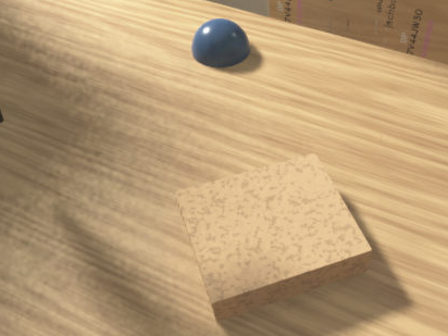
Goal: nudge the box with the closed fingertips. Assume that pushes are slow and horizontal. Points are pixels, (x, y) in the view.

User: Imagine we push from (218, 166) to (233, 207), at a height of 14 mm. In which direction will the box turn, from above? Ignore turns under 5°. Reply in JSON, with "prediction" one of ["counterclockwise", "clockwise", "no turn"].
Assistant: {"prediction": "counterclockwise"}
